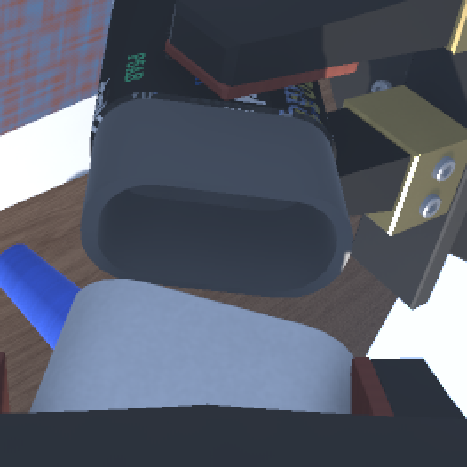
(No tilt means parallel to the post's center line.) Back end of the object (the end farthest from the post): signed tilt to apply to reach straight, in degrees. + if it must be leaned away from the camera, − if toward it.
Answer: -8°
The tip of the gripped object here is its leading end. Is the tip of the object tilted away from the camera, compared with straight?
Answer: No
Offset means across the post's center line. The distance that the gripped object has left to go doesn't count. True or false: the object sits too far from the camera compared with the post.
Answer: True
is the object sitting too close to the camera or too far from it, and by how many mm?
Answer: too far from the camera, 10.6 mm
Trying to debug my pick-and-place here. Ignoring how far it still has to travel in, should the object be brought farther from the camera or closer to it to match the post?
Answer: Closer
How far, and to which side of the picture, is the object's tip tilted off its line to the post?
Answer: 13° to the right
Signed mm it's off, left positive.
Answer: 1.1 mm
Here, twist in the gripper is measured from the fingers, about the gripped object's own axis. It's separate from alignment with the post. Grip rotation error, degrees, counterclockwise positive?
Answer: -7°
